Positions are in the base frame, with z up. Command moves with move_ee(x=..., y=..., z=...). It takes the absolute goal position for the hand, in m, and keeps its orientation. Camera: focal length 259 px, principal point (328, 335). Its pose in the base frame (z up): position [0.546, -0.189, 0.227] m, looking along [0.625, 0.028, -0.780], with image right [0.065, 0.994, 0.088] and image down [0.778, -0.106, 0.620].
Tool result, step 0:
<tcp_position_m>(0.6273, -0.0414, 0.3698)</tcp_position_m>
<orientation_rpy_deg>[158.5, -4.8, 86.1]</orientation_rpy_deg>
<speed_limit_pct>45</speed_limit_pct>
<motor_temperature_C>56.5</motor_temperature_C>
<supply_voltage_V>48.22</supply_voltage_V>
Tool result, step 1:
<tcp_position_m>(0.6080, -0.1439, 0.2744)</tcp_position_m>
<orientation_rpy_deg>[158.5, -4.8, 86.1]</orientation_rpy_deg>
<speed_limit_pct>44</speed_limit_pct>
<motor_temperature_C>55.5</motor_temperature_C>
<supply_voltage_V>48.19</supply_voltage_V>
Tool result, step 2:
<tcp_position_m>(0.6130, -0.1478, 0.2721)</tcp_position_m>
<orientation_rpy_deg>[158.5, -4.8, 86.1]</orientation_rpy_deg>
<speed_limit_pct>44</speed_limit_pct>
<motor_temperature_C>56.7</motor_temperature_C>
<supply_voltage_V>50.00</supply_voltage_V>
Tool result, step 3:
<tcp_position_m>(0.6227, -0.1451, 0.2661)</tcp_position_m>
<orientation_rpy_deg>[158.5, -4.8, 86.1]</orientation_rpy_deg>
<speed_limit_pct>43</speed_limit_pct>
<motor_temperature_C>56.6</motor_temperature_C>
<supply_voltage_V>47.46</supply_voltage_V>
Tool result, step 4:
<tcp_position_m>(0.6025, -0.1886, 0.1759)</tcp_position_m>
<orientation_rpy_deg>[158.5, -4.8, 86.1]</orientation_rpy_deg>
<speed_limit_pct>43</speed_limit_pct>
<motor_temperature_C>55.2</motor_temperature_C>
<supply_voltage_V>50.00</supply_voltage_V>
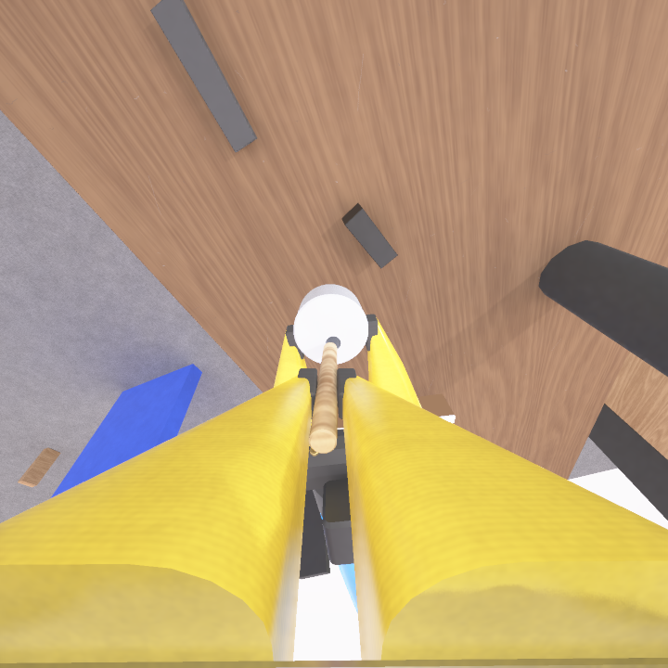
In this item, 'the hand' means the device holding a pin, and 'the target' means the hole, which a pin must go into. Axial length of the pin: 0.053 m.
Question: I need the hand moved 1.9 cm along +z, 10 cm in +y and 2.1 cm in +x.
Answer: move_ee(x=0.6235, y=-0.0886, z=0.1949)

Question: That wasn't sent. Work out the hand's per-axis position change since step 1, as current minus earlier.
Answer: (-0.0055, -0.0447, -0.0985)

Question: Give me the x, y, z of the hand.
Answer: (0.6025, -0.1886, 0.1759)

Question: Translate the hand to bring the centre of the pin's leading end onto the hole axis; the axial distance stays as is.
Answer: move_ee(x=0.6007, y=-0.1873, z=0.1754)
